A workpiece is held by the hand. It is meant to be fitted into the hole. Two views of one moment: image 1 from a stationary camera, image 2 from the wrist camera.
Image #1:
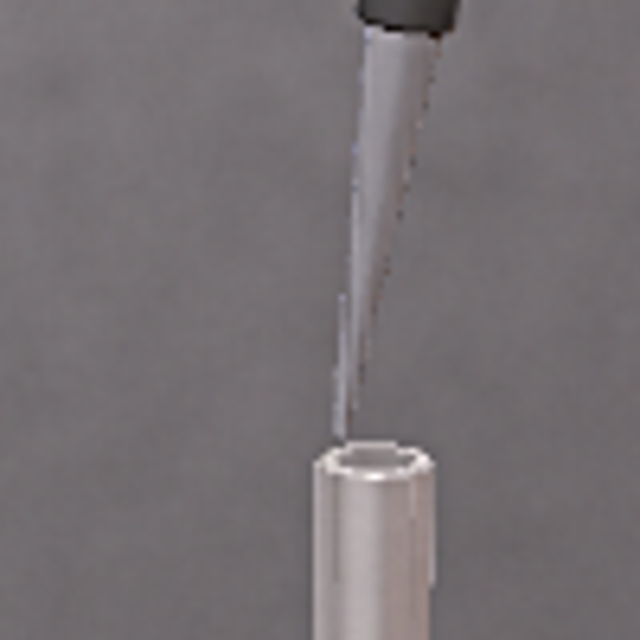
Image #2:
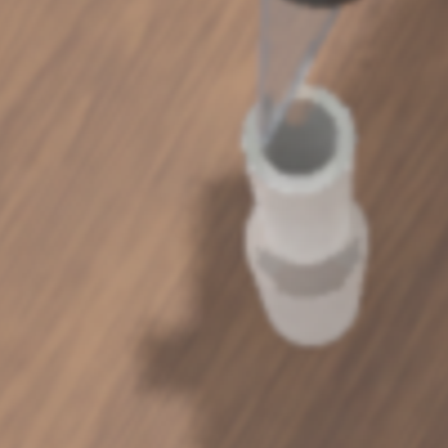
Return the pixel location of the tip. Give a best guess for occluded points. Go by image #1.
(339, 435)

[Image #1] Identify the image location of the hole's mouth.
(374, 459)

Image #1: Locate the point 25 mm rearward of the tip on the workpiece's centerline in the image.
(370, 243)

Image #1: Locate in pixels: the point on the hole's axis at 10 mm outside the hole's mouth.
(375, 382)

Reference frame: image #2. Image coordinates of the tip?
(263, 137)

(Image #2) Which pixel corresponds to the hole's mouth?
(298, 137)

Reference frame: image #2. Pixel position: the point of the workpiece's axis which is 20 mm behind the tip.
(279, 79)

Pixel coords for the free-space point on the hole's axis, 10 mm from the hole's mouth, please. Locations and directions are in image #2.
(297, 117)

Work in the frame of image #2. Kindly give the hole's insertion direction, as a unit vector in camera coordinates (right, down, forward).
[0.00, 0.12, 0.99]

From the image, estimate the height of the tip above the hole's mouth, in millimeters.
3.0

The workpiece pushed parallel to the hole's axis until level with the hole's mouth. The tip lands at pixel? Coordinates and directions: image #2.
(264, 143)

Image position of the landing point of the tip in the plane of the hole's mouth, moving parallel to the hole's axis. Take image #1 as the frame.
(339, 458)

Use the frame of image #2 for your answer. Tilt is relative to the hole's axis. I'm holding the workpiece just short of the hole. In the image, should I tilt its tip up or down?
Up

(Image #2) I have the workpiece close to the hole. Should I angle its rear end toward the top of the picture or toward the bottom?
Bottom

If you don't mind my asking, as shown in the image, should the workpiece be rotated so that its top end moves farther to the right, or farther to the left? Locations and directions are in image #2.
Its top end should move 8° farther to the left.

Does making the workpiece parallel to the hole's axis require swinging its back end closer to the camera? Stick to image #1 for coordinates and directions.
Yes

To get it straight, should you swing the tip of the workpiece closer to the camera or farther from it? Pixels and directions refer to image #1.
farther
